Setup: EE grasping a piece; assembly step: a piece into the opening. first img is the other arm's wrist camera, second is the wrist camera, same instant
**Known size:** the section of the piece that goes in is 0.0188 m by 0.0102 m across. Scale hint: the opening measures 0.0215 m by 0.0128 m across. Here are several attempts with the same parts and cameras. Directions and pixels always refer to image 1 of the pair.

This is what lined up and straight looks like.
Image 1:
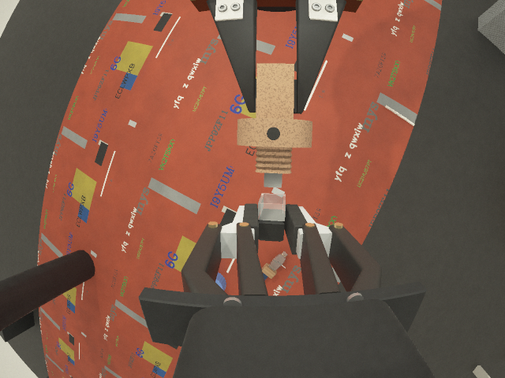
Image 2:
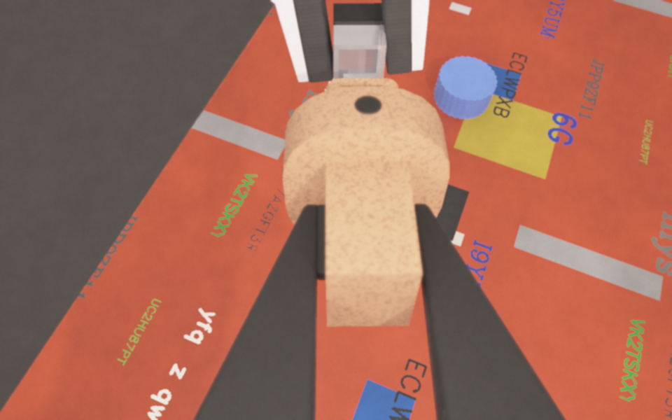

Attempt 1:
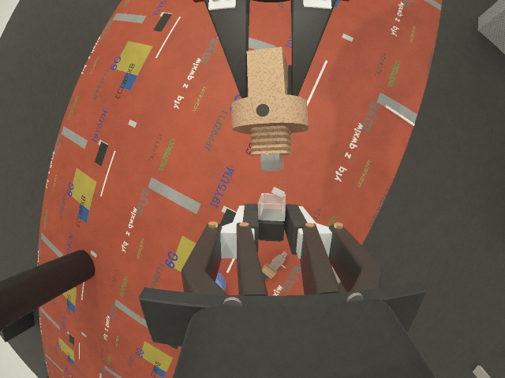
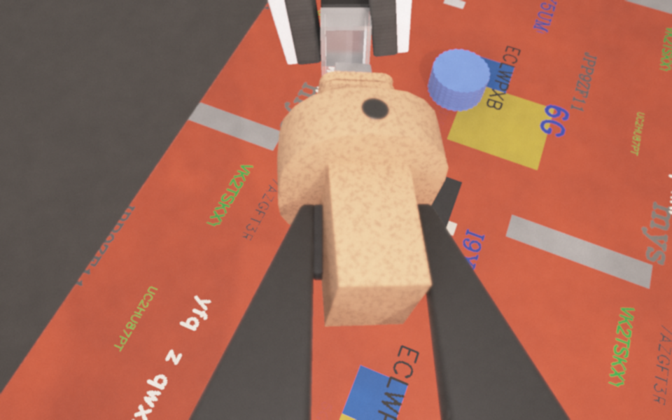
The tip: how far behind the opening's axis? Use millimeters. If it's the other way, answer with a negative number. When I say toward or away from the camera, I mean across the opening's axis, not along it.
-4
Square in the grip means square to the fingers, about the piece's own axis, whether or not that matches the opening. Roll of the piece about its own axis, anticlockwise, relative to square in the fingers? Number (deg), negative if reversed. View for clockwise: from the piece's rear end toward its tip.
-8
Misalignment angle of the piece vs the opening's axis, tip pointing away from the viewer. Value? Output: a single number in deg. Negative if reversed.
-6
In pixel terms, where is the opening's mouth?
[272, 198]
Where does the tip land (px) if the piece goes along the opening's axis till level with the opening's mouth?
[272, 200]

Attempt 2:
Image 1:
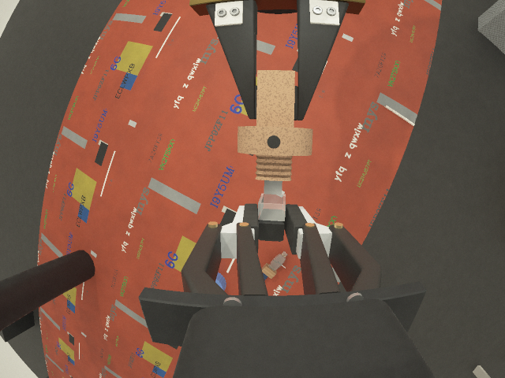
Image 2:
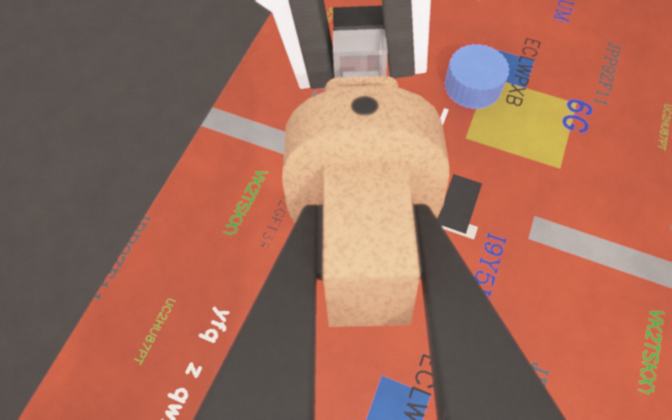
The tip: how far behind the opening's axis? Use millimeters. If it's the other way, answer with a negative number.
0
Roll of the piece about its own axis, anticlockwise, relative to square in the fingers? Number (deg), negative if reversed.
2
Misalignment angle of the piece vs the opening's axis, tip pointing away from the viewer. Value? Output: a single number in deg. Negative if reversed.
0
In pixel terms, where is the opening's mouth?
[272, 198]
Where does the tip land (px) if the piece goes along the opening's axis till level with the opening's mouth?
[273, 198]

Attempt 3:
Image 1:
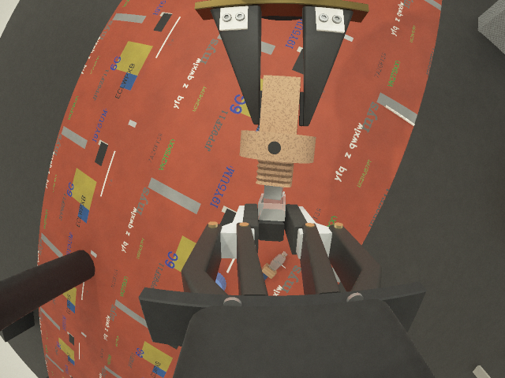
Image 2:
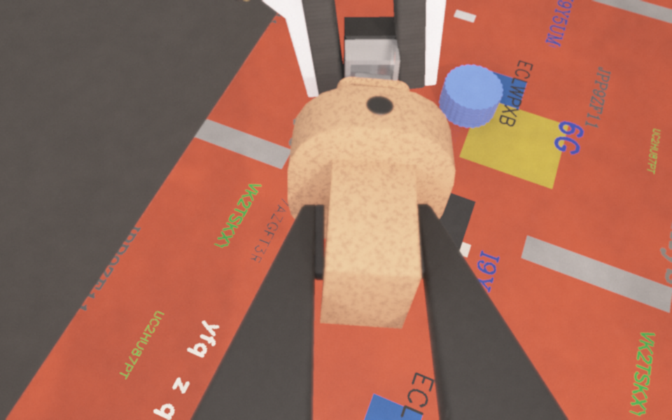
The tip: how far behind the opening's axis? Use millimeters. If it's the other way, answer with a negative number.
0
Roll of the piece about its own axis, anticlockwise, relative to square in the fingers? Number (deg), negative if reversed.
-4
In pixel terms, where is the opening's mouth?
[272, 198]
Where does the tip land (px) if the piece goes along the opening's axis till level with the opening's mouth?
[273, 198]
